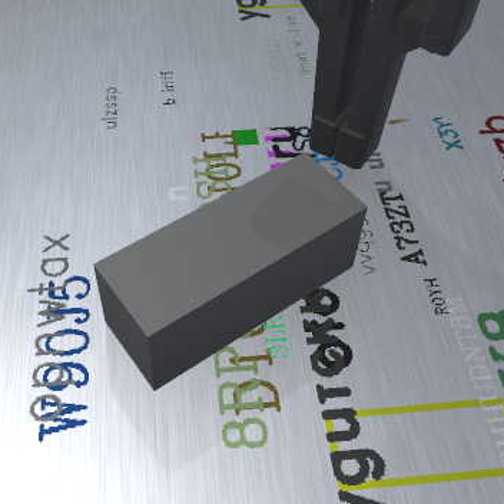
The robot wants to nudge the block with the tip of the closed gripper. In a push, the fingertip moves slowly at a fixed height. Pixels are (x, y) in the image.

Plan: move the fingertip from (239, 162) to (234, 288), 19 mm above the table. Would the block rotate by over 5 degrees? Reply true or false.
true
